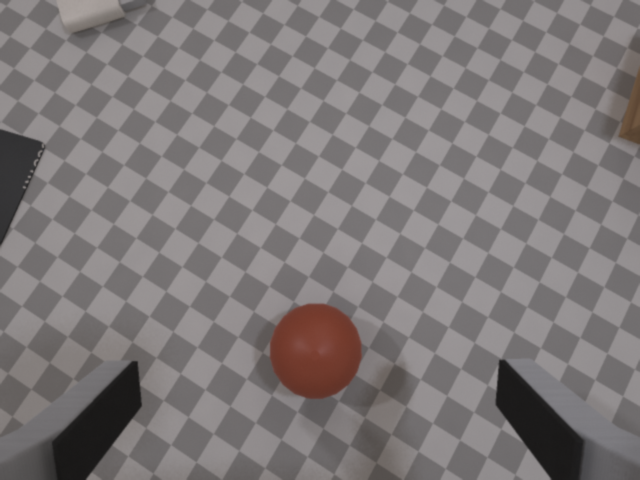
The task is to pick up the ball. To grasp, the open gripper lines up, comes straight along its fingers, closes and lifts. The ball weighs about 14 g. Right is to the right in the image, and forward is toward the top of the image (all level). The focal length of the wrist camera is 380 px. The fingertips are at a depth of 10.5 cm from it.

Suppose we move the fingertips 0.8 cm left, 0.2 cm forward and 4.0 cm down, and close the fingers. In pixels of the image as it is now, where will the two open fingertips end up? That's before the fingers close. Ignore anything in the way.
(170, 356) and (428, 355)

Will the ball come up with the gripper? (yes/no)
yes
